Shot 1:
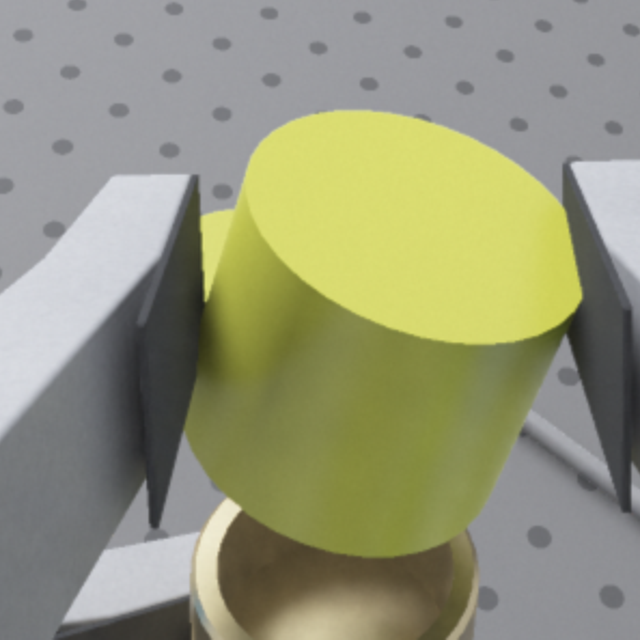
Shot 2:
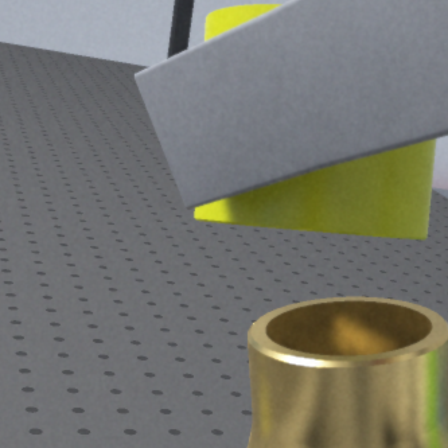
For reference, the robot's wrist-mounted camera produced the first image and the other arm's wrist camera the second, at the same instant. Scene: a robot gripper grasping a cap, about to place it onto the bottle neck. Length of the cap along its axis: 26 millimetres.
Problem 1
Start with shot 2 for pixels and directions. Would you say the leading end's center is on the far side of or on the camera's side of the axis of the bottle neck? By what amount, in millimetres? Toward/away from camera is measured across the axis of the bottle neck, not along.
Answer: Far side, 2.7 mm
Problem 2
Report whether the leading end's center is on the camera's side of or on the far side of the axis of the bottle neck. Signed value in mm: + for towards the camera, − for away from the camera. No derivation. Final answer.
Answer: -2.7
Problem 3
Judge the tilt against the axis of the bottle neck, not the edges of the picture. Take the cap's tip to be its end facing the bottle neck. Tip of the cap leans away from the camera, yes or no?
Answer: No
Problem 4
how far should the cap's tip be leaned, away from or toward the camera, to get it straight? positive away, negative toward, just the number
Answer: +13°
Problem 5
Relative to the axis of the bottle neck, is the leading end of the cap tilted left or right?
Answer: Left
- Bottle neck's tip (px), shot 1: (335, 562)
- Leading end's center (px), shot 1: (339, 424)
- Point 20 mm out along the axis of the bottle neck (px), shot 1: (341, 411)
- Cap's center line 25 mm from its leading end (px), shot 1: (417, 222)
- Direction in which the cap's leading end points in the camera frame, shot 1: [-0.29, 0.83, 0.47]
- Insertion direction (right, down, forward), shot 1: [-0.05, 0.86, 0.50]
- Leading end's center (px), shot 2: (311, 230)
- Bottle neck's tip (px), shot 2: (348, 326)
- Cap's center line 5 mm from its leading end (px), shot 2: (314, 192)
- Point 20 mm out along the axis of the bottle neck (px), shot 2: (345, 180)
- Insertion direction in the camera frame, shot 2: [0.02, 0.93, 0.37]
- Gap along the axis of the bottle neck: 13.0 mm
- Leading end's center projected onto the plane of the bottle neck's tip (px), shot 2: (315, 320)
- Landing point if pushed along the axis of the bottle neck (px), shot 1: (336, 518)
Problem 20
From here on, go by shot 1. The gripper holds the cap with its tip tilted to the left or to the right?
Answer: The tip is tilted to the left.
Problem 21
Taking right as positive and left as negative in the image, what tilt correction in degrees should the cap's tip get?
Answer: 14°
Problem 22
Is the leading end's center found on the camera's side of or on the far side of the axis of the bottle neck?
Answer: Far side
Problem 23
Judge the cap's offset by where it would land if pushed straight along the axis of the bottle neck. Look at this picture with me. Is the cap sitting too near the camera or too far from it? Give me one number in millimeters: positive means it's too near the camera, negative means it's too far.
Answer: -5.4 mm
